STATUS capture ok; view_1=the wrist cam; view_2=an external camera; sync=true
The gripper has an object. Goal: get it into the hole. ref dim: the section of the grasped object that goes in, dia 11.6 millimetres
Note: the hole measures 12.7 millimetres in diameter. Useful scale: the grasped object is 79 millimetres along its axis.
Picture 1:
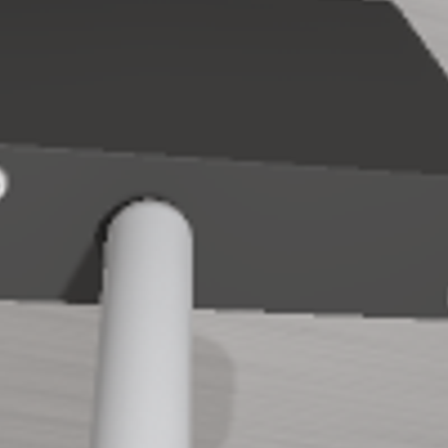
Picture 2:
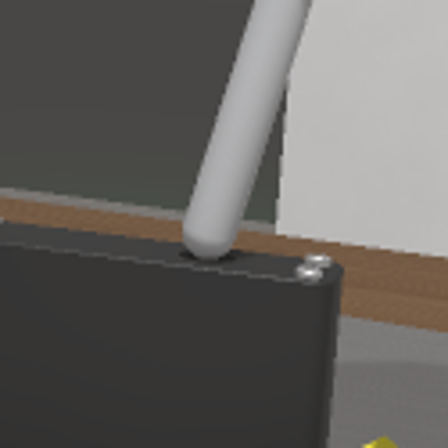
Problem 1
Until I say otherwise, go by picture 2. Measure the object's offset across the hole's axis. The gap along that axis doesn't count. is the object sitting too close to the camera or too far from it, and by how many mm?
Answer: too close to the camera, 3.1 mm
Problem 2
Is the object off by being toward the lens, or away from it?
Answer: Toward the lens, 3.1 mm.
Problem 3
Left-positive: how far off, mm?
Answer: 1.4 mm
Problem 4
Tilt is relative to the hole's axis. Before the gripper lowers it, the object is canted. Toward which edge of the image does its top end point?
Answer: Right
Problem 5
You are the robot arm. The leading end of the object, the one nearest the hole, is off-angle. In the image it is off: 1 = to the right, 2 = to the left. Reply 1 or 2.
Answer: 2
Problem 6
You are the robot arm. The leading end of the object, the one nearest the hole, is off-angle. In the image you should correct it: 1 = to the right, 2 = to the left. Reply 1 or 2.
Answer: 1
